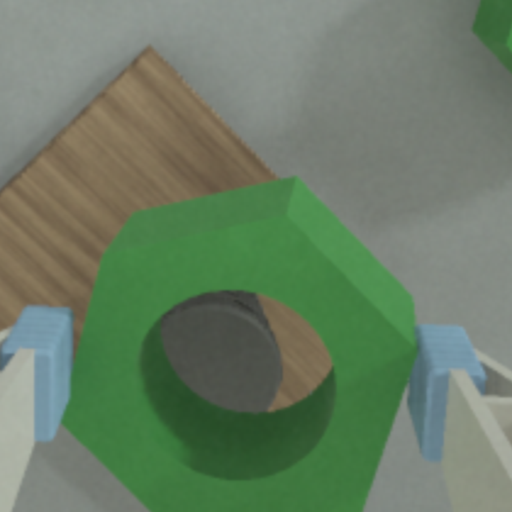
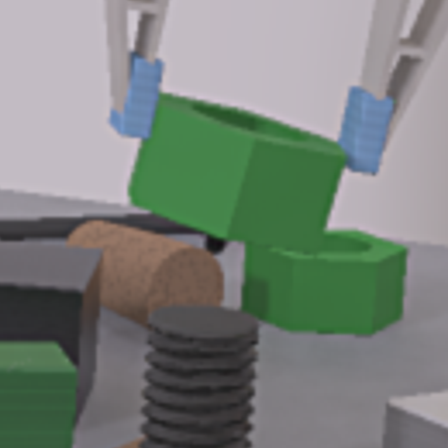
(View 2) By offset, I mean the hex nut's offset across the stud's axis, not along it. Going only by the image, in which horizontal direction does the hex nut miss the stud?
Rightward
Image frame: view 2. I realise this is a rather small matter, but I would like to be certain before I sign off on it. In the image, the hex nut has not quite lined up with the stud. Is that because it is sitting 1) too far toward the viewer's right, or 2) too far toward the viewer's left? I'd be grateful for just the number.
1
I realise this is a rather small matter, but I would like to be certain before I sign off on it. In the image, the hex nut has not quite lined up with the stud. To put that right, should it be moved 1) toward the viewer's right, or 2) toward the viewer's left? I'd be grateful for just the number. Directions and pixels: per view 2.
2
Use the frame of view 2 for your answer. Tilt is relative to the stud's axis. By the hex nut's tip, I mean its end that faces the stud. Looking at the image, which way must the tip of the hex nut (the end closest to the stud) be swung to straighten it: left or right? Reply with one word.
right
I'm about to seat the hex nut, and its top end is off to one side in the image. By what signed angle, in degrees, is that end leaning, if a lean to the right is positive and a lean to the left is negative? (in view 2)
12°
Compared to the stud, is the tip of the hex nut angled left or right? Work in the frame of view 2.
Left.
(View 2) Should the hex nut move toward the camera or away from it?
away
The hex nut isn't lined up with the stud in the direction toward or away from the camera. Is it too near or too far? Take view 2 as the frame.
Too near
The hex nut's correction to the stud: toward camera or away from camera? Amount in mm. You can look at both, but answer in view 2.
Away from camera, 16.8 mm.
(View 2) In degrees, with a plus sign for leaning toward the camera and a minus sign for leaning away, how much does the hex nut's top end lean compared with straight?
-3°
